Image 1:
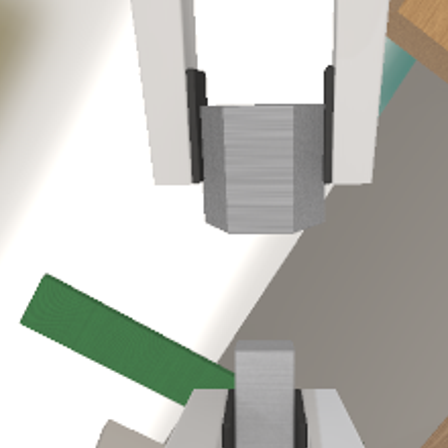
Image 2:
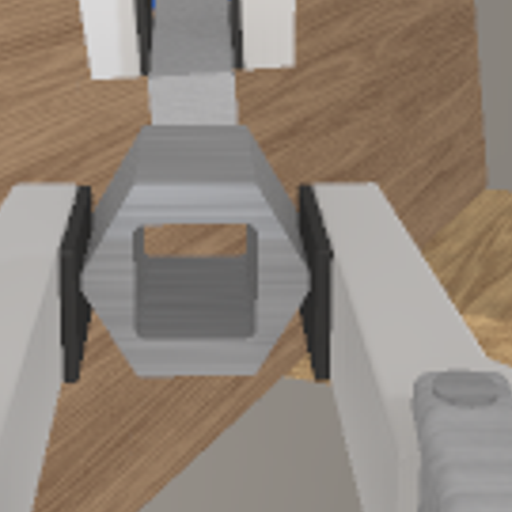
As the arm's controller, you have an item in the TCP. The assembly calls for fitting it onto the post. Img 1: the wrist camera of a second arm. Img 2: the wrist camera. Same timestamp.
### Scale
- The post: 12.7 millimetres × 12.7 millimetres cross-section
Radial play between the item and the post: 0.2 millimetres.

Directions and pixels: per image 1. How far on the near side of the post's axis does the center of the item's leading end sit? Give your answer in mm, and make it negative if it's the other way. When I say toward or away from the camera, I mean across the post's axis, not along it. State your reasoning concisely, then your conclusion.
Image 1: leading end at (264, 223), post at (264, 345)
Image 2: leading end at (195, 207), post at (193, 113)
Let g be the gap along the axis, d the offset away from image 1's camera, and s the offset to the right in image 1
s ≈ -0.1 mm
In image 1 it looks 25.9 mm out along the axis: 0.98 g + 0.2 d = 25.9
In image 2 it looks 11.9 mm out along the axis: 0.45 g + 0.89 d + 0.06 s = 11.9
Solving: g = 26.4 mm, d = 0.0 mm
Answer: 0.0
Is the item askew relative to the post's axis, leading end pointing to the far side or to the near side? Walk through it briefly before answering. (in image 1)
If it were straight, the item would be seen about 90° from end-on
It's seen about 79° from end-on
Its back end leans 90 - 79 = 11° to the near side, so its leading end points to the far side
Answer: Far side
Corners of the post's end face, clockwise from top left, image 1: (237, 340), (292, 340), (294, 351), (234, 351)
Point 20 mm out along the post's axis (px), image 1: (264, 253)
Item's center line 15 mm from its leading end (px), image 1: (263, 148)
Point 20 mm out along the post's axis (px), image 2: (194, 181)
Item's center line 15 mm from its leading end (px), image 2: (195, 253)
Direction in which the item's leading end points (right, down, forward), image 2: [0.01, -0.24, 0.97]
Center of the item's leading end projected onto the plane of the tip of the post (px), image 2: (194, 114)
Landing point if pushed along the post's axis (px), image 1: (264, 345)
